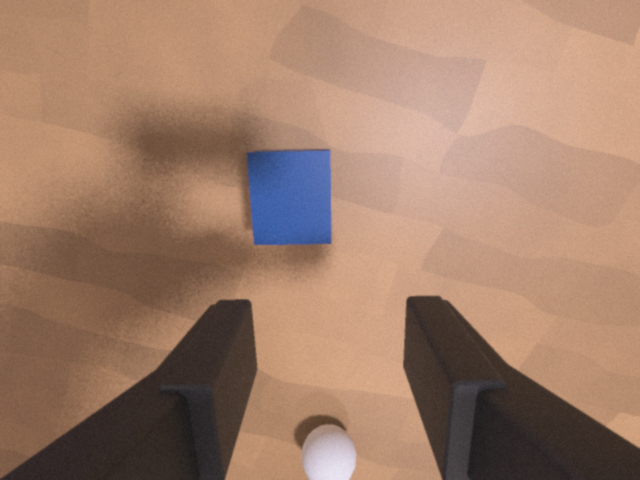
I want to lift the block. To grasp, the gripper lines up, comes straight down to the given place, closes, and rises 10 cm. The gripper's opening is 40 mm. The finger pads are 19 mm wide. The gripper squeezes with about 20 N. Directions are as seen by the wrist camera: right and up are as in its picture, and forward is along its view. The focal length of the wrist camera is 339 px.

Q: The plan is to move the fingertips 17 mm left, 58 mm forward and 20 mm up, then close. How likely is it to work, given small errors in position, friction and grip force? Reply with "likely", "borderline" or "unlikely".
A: borderline

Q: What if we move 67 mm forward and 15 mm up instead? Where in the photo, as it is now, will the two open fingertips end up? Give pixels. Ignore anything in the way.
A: [282, 263] and [368, 261]

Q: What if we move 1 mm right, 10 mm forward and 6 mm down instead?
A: [265, 347] and [399, 345]
